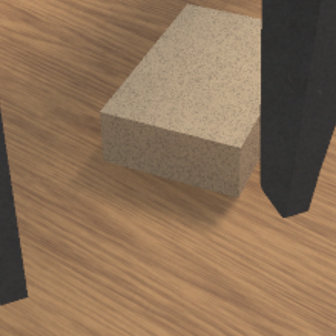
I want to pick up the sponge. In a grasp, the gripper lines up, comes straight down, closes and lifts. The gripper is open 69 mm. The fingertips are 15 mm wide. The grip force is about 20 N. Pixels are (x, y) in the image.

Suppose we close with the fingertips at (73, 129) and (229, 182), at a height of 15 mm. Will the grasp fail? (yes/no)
yes
